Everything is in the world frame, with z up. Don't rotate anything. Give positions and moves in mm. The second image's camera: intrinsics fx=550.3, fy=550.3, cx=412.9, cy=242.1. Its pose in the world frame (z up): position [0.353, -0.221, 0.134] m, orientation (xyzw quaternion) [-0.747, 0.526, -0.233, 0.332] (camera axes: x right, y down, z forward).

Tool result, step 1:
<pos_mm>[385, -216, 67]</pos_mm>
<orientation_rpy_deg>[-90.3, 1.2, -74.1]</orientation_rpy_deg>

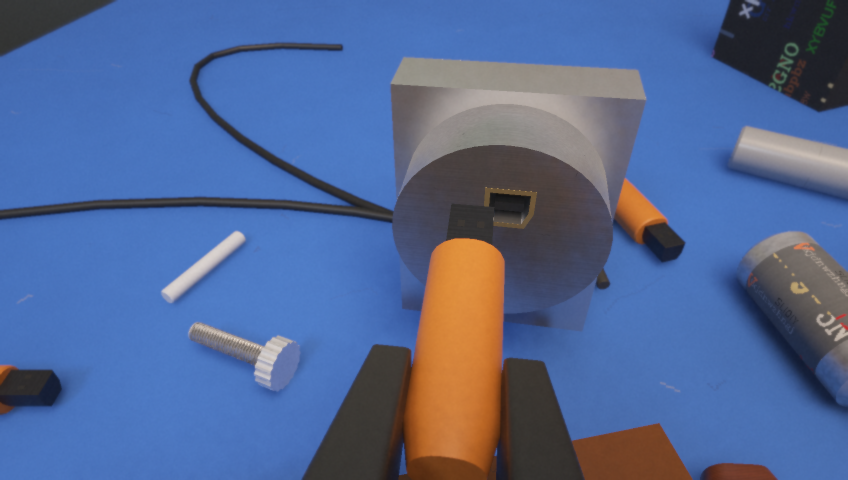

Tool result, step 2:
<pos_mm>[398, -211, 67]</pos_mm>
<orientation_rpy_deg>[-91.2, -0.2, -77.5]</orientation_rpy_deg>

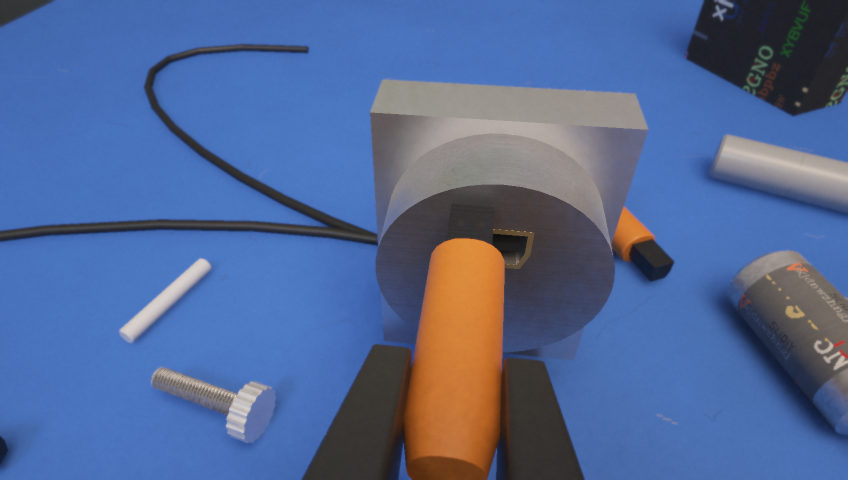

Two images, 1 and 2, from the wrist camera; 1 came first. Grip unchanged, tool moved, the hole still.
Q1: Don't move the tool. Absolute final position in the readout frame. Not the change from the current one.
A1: [398, -211, 67]
